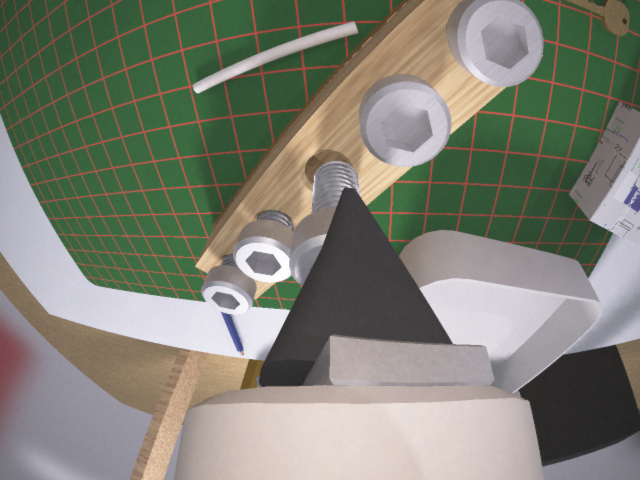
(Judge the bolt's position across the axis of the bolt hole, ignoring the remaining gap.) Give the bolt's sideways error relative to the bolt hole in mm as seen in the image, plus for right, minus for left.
+4.4 mm

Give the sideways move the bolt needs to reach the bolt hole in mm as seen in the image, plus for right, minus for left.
-4.4 mm

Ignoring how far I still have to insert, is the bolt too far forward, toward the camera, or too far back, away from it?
It's too far back.

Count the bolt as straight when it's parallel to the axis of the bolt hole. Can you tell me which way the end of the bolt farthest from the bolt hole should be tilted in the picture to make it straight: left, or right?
Left

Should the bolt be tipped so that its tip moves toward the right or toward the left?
Its tip should move toward the right.

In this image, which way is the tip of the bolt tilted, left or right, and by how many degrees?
Left, 3 degrees
